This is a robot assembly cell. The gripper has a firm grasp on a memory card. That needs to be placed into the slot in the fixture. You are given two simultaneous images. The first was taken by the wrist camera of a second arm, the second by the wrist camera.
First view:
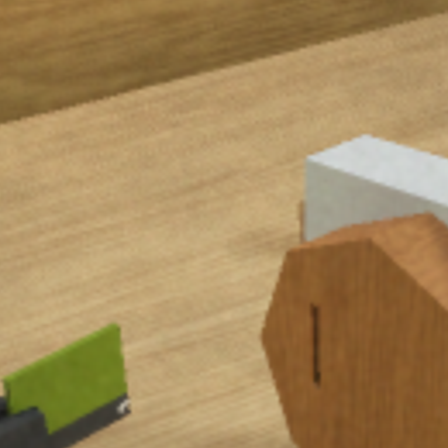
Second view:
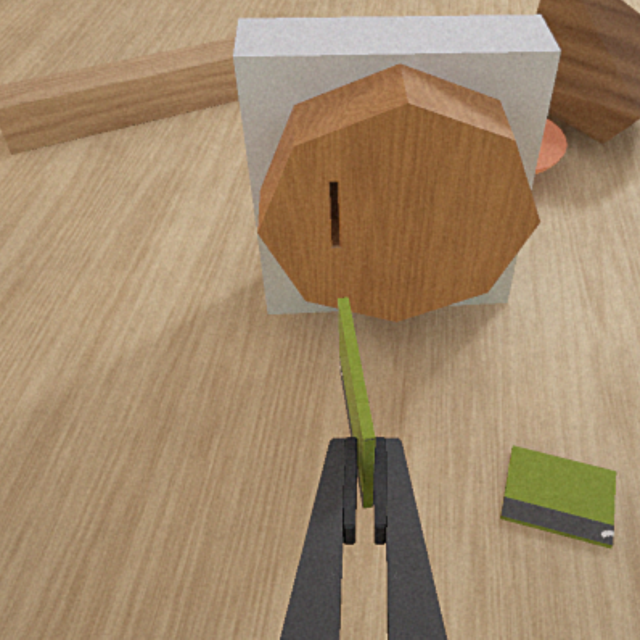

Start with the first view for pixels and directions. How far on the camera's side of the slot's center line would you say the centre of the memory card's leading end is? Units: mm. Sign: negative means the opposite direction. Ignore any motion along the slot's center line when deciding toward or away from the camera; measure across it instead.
11.1
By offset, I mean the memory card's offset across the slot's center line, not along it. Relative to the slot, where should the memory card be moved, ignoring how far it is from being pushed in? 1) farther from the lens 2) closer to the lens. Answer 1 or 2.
1
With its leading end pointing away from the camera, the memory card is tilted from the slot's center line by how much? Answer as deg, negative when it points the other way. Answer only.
4.2
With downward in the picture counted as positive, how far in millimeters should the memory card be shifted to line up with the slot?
+15.2 mm
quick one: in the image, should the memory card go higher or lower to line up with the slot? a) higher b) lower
b
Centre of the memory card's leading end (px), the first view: (122,368)
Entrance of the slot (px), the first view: (314,346)
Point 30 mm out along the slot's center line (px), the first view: (228,388)
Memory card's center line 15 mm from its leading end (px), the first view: (73,395)
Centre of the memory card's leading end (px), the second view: (343,336)
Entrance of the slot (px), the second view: (335,216)
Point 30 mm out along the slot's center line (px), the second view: (339,291)
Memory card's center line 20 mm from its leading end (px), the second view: (358,418)
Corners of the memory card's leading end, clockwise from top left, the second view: (337,297), (348,296), (349,371), (340,372)
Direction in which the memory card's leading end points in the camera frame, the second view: [-0.18, -0.68, 0.71]
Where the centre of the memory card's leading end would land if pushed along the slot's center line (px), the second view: (333,162)
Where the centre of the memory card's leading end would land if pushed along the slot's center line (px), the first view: (314,282)
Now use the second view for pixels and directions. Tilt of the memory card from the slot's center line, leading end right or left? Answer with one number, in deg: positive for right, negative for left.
-5.2
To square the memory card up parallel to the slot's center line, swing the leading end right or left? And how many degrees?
5.2° right
